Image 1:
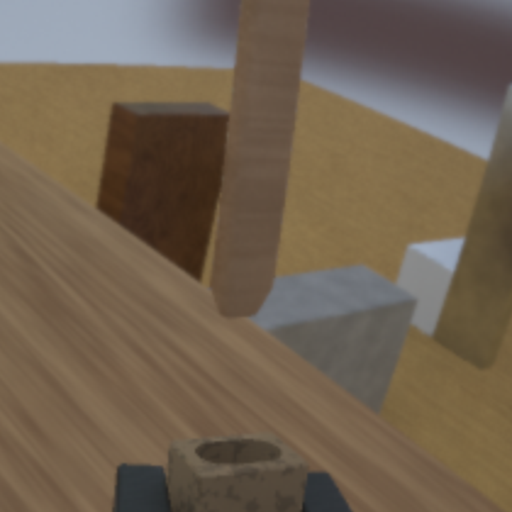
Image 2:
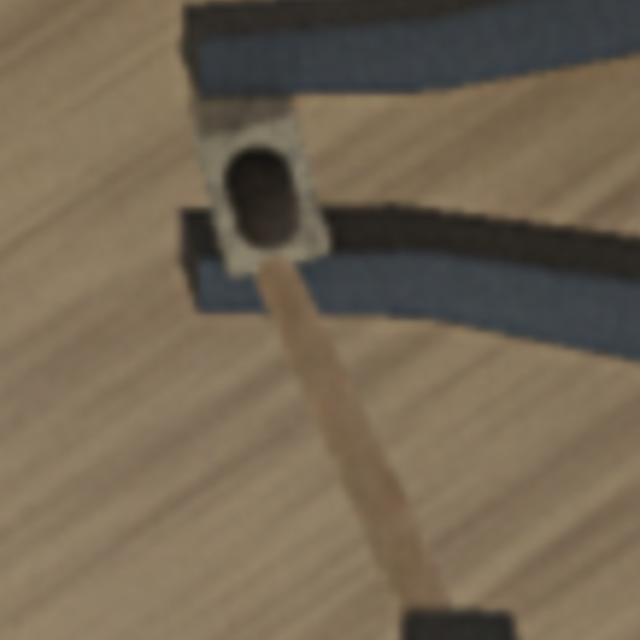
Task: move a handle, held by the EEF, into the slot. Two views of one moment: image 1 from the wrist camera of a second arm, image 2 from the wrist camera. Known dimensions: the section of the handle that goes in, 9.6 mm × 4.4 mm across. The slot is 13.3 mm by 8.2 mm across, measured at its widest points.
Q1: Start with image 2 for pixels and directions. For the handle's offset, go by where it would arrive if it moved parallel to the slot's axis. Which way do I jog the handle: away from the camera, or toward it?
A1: toward

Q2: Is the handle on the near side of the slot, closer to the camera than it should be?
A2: No

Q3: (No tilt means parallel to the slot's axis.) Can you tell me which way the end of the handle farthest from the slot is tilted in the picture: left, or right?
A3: Right

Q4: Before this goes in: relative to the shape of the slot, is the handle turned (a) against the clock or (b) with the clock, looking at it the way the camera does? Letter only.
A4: a
